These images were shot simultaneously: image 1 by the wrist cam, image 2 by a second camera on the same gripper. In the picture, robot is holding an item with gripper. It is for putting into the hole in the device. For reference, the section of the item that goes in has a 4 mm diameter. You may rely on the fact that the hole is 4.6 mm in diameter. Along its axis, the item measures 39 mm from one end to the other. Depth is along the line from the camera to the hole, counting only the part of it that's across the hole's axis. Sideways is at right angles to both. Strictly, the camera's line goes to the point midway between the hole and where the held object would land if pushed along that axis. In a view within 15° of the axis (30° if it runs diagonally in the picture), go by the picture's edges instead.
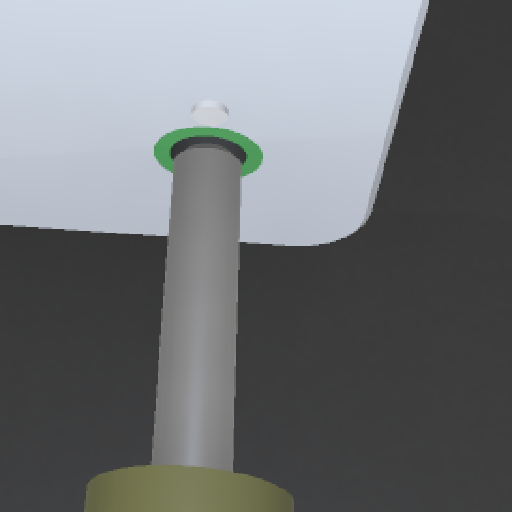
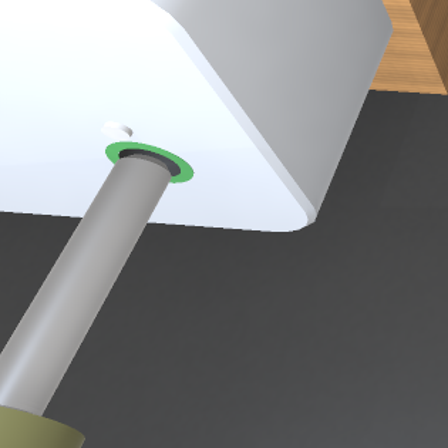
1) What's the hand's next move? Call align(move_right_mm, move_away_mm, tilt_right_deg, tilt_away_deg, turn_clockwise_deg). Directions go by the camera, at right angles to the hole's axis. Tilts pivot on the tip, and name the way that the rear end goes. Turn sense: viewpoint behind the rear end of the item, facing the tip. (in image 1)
align(0.0, 0.2, 0, 0, 0)
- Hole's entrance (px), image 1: [207, 154]
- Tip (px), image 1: [208, 155]
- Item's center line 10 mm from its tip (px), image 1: [199, 328]
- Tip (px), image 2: [148, 163]
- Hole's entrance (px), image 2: [150, 162]
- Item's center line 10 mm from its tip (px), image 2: [72, 294]
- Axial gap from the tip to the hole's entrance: 0.02 cm
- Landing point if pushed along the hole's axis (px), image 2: [149, 161]
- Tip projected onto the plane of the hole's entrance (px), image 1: [208, 153]
